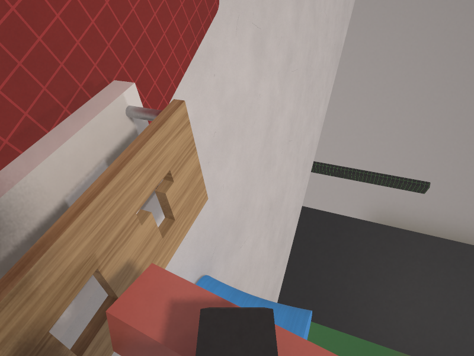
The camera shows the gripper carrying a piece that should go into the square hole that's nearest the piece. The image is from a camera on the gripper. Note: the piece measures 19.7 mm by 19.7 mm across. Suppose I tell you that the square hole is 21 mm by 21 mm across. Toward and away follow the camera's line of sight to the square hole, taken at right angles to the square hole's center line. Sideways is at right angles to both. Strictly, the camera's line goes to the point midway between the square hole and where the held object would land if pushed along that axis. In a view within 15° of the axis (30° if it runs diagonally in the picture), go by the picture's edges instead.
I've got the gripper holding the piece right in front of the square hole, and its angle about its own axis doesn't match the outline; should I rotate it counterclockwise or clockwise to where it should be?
Rotate it 13° counterclockwise.

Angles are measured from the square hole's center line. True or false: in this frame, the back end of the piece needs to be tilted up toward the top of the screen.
True

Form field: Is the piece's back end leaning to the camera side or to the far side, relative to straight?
The back end leans 5° to the far side.

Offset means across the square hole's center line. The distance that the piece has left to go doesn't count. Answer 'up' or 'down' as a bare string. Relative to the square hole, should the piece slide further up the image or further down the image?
down

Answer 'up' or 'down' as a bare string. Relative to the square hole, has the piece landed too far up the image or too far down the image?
up

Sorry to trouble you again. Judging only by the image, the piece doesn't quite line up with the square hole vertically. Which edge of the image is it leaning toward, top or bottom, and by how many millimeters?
Top, 6.8 mm
